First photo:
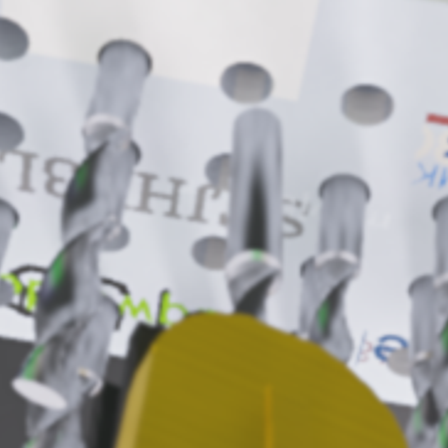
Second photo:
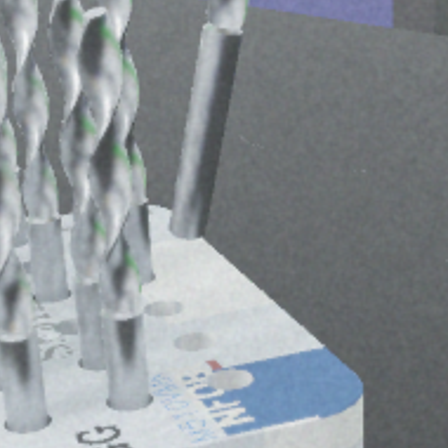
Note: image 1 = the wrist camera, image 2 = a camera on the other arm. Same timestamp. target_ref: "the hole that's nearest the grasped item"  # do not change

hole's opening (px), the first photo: (246, 83)
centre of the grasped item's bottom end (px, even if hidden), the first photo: (257, 127)
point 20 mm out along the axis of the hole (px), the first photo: (225, 210)
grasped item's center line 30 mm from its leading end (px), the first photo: (253, 292)
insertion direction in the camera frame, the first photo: [0.07, -0.70, 0.71]
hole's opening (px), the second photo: (163, 308)
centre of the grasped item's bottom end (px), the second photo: (186, 235)
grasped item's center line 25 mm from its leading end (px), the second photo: (219, 48)
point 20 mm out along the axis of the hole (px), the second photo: (153, 170)
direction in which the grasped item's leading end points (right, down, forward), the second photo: [-0.12, 0.86, 0.50]
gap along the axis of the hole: 11 mm
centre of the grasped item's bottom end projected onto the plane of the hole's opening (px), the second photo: (190, 308)
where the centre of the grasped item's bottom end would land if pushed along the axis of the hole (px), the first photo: (267, 61)
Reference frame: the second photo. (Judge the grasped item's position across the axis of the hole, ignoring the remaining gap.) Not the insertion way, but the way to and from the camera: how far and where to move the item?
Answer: 1 mm farther from the camera
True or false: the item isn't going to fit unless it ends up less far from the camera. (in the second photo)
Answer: False
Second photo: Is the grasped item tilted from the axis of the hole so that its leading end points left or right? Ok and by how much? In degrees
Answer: left, 13.3°
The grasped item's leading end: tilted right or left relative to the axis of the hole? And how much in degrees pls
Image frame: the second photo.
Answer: left, 13.3°
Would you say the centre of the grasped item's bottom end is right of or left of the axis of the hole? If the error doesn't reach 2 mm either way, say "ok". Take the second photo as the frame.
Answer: right
